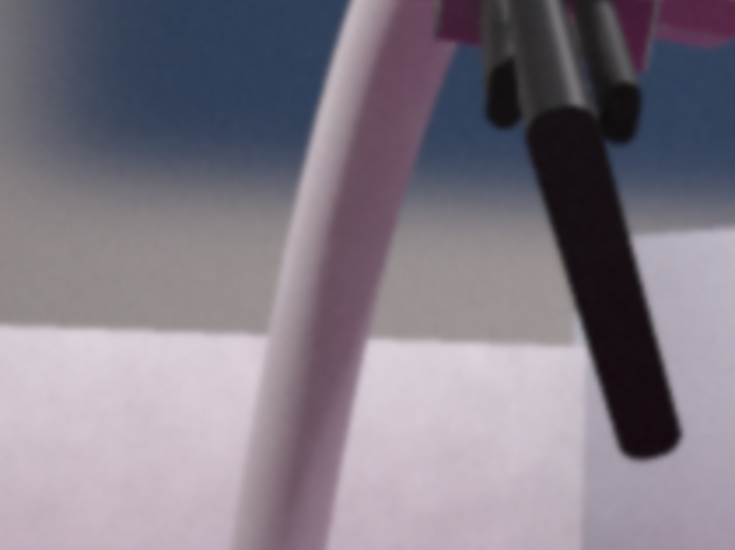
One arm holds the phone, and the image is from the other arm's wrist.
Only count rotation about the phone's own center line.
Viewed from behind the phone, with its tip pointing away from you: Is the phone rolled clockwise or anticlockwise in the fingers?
clockwise
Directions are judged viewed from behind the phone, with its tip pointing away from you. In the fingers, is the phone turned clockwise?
yes
